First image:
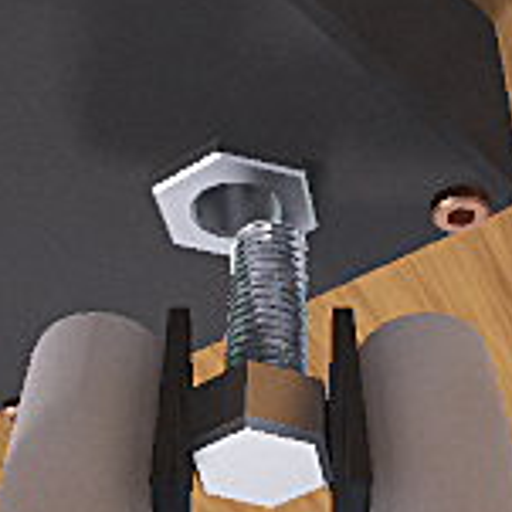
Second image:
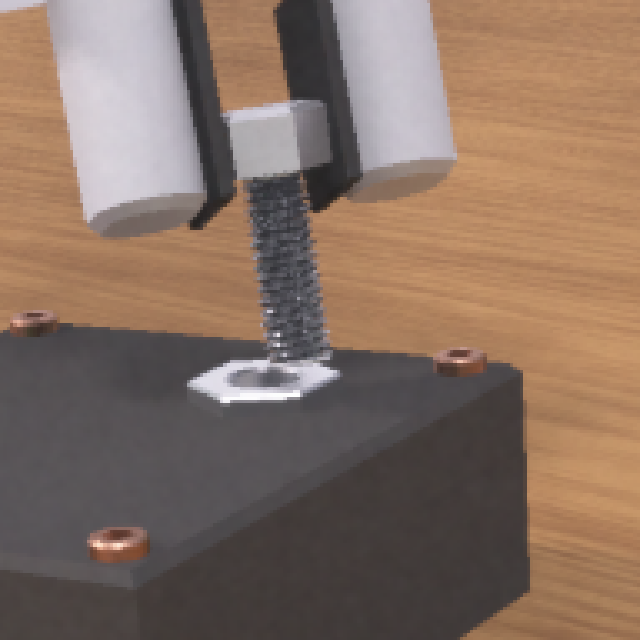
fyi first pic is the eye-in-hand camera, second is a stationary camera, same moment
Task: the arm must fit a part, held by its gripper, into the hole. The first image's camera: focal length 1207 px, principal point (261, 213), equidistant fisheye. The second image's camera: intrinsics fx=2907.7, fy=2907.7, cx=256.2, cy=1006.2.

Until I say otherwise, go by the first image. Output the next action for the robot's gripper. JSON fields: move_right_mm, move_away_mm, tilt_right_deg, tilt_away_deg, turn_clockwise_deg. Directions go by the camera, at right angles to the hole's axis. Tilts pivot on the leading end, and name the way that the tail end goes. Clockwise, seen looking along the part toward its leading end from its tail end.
{"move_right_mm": -3.7, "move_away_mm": -3.2, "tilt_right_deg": 2, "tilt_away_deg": 9, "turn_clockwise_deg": 0}
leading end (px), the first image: (270, 244)
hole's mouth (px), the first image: (235, 211)
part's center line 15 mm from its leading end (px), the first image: (264, 353)
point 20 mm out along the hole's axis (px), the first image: (232, 377)
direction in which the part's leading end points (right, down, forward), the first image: [0.04, -0.68, 0.73]
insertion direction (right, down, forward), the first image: [0.00, -0.79, 0.62]
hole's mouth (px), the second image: (263, 376)
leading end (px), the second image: (300, 362)
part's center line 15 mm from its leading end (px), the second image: (281, 231)
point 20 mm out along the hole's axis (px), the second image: (251, 204)
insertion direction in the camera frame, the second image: [0.07, 0.89, 0.46]
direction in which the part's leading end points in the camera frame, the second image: [0.16, 0.93, 0.33]
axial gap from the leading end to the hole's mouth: 1.9 mm
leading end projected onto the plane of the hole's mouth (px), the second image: (301, 378)
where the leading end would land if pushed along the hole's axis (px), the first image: (270, 230)
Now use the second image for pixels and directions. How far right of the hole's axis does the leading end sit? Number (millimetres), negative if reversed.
+4.4
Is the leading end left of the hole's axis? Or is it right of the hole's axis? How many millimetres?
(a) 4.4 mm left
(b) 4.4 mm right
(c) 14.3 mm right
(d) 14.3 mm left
b
